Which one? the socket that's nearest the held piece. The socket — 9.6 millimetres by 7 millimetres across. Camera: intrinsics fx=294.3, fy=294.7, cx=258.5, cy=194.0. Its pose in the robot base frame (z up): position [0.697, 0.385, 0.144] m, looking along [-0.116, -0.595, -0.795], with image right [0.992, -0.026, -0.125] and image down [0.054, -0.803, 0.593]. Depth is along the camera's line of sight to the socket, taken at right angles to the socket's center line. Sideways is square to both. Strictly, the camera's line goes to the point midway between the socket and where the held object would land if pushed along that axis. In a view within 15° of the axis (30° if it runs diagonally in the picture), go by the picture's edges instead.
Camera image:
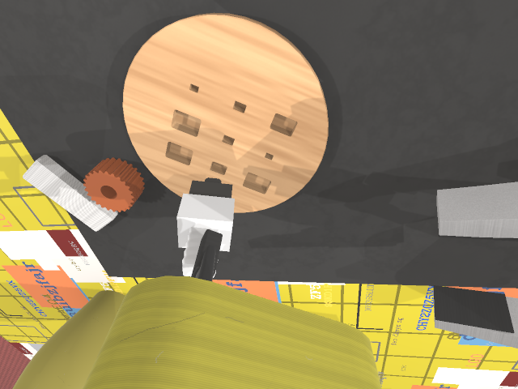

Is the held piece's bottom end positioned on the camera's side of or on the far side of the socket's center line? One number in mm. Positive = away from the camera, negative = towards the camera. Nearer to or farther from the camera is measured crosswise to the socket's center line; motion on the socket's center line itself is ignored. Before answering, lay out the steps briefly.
Tip at [213, 181], socket at [218, 168]
Gap along the axis ≈ 16.9 mm
Pushed straight in, it lands at [220, 166]
Its miss has a component of 2.7 px towards the camera
Scale that way ≈ 1.29 px/mm
Offset = 2.7 / 1.29 = 2.1 mm
=> -2.1
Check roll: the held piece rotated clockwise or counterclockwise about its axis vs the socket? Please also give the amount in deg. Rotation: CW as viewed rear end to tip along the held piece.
12° counterclockwise
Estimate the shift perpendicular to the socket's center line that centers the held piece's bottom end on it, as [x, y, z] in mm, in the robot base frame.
[-1.2, -1.7, 0.0]
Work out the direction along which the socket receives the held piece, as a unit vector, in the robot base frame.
[0.00, 0.00, -1.00]
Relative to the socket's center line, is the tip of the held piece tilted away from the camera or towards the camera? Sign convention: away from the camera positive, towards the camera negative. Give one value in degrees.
-1
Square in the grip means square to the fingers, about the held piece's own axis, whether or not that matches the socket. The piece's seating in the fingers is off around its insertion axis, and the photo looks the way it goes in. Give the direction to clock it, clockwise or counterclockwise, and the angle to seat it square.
clockwise, 17°
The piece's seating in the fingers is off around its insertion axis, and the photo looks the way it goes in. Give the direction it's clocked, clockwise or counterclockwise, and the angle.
counterclockwise, 17°
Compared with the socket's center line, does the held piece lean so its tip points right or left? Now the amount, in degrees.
9° left
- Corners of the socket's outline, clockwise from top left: [212, 161], [227, 167], [224, 175], [210, 170]
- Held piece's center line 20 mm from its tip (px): [209, 204]
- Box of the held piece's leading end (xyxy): [207, 177, 219, 185]
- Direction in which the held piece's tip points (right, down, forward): [-0.01, -0.66, 0.75]
